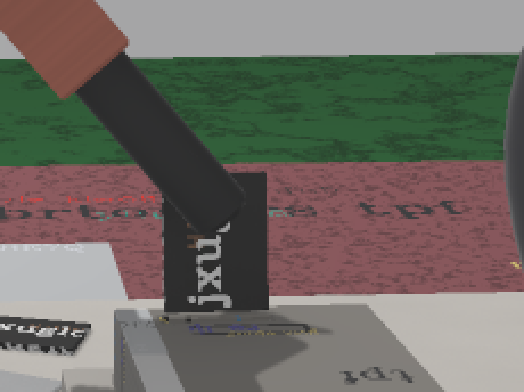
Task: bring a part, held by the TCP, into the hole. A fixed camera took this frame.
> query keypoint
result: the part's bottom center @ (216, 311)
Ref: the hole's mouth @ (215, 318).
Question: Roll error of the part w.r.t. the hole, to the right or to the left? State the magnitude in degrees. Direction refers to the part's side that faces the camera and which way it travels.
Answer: 0 degrees
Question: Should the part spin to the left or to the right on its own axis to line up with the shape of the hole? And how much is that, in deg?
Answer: 0 degrees
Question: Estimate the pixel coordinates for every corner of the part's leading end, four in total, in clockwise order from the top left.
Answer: (163, 311), (266, 308), (268, 310), (165, 313)
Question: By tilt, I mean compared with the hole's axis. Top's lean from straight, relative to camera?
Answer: 9° away from the camera.
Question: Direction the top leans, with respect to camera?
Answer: Away from the camera.
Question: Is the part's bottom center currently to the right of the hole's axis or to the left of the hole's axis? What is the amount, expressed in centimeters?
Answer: Right, 0.01 cm
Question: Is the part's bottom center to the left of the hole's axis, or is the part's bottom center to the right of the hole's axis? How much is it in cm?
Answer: Right, 0.01 cm
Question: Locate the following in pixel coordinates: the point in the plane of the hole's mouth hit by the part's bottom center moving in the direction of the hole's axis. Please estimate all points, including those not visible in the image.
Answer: (215, 317)
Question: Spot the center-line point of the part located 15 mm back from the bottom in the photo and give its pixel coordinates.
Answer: (214, 246)
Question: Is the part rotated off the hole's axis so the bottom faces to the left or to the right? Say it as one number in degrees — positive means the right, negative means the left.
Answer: 2
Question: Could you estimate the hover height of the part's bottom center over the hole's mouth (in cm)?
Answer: 0.16 cm
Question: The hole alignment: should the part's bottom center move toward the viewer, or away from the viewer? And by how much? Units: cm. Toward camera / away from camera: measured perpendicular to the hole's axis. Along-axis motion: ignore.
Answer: Toward, 0.03 cm
